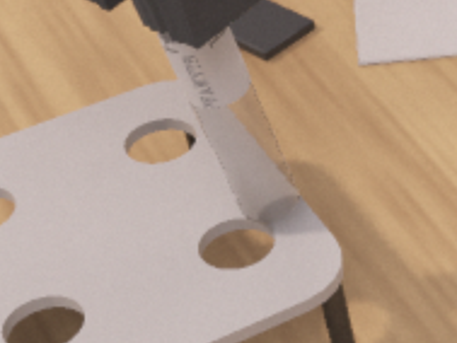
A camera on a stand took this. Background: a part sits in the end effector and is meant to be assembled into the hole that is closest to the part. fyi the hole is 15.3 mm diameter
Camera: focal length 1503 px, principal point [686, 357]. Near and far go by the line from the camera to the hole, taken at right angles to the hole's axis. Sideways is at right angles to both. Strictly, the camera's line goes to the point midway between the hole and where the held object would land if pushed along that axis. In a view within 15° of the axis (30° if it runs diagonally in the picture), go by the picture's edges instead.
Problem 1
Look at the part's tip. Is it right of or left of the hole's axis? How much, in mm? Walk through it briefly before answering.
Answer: Lower end at [271, 203], hole at [236, 243]
Gap along the axis ≈ 3.5 mm
Pushed straight in, it lands at [274, 216]
Its miss has a component of 43.8 px right
Scale that way ≈ 5.07 px/mm
Offset = 43.8 / 5.07 = 8.6 mm
Final answer: Right, 8.6 mm
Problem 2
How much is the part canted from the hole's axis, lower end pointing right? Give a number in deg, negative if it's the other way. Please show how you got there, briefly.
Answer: Lower end at [271, 203]
30 mm back along its center line: [220, 91]
If it were straight, that would be at [241, 84]
The difference has a component of 21.5 px left
At about 5.47 px/mm, that's 21.5 / 5.47 = 3.9 mm
Its back end leans asin(3.9 / 30) = 7° that way, so its lower end points right
Final answer: 7
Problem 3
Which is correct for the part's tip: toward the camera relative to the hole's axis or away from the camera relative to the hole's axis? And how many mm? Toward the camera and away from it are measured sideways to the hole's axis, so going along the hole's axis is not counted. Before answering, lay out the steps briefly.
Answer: Lower end at [271, 203], hole at [236, 243]
Gap along the axis ≈ 3.5 mm
Pushed straight in, it lands at [274, 216]
Its miss has a component of 17.3 px away from the camera
Scale that way ≈ 3.24 px/mm
Offset = 17.3 / 3.24 = 5.3 mm
Final answer: Away, 5.3 mm
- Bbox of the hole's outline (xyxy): [197, 218, 275, 269]
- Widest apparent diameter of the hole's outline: 78 px
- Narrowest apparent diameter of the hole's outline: 50 px
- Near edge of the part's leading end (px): [276, 221]
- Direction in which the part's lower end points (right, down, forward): [0.11, 0.63, 0.77]
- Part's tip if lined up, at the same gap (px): [232, 230]
